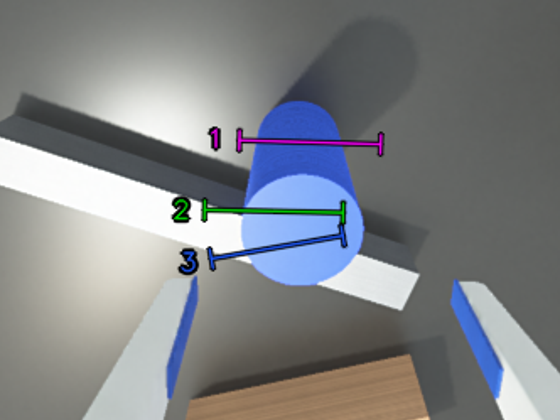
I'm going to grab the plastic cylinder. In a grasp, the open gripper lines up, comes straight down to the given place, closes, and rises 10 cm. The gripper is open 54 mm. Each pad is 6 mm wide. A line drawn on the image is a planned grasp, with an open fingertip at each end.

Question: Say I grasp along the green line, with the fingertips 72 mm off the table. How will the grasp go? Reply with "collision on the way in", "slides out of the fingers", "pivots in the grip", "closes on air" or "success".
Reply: collision on the way in
